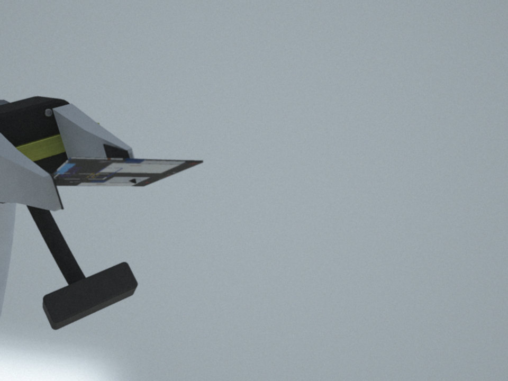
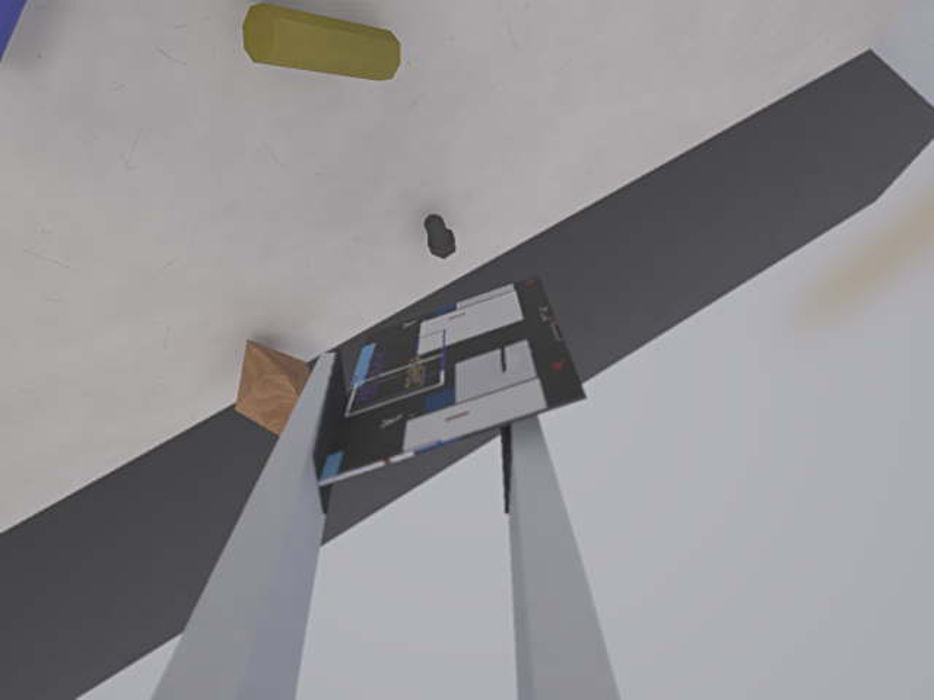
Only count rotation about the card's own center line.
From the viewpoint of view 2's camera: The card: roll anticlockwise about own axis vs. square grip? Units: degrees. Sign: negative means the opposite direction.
20
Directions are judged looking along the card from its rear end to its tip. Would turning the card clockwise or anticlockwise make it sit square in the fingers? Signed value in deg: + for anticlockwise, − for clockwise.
-20
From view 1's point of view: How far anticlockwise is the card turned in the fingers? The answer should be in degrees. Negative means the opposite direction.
-20
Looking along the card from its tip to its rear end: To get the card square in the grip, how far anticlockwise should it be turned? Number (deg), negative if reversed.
20
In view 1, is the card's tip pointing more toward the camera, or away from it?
Toward
